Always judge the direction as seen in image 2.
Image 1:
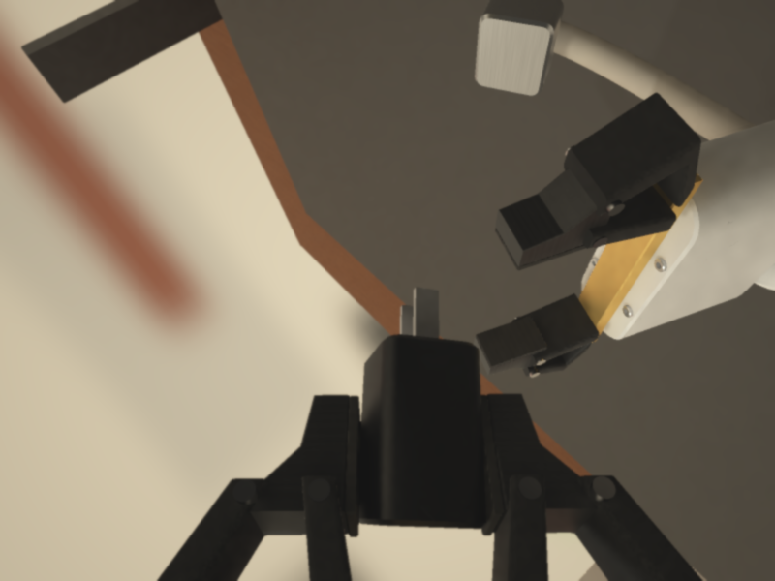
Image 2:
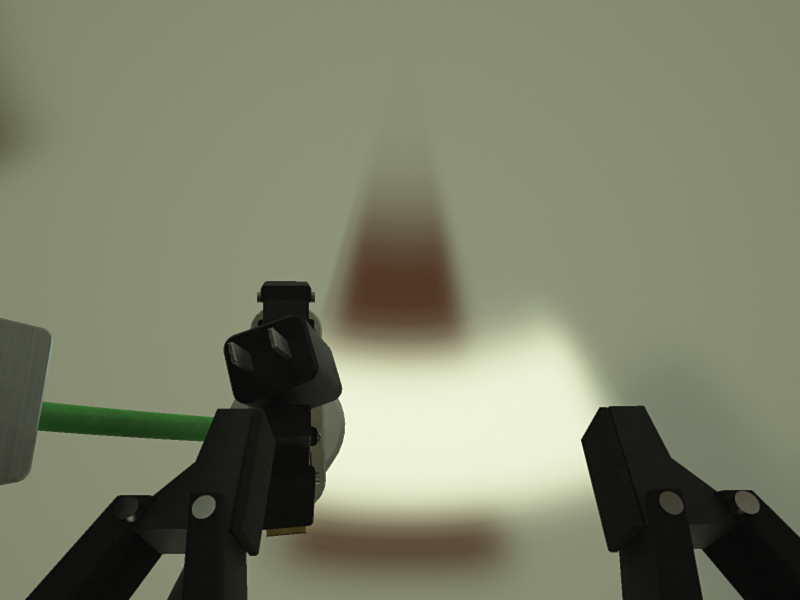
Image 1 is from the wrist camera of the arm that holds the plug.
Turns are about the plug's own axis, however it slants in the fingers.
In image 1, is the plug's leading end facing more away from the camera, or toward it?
Away
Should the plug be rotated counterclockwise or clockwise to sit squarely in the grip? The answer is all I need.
Clockwise
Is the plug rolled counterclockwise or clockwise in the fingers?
Counterclockwise
